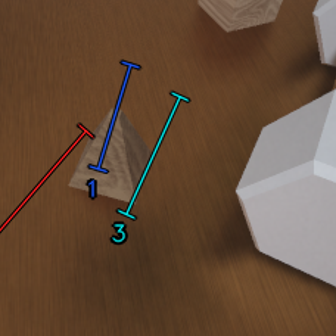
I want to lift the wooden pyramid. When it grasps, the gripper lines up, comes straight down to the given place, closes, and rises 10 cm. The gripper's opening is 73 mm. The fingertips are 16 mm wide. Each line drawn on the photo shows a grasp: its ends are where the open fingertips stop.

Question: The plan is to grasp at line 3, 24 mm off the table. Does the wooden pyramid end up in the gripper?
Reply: No.
